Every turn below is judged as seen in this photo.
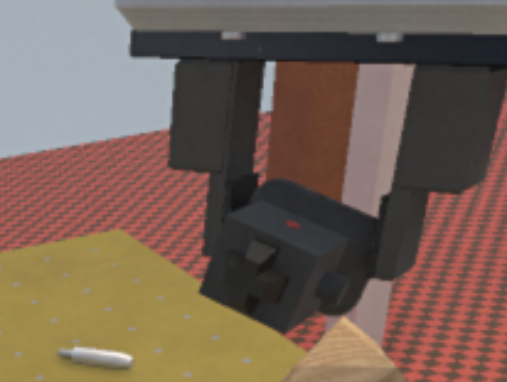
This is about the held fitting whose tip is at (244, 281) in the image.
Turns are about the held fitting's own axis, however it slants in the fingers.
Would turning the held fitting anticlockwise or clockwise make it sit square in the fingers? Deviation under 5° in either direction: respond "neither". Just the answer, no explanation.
anticlockwise
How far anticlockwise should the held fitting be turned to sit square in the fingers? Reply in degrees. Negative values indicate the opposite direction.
+15.9
